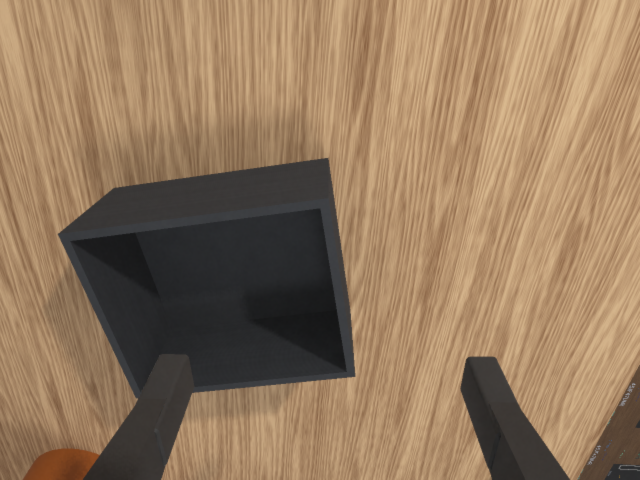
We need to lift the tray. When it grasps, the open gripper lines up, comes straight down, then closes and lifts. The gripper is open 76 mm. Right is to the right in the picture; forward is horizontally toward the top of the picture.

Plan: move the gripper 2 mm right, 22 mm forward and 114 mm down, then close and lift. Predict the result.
A finger hits the tray on the way in.

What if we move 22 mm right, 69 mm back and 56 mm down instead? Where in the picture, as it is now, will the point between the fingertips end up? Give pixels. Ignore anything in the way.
[373, 395]

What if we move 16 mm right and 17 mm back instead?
[379, 414]
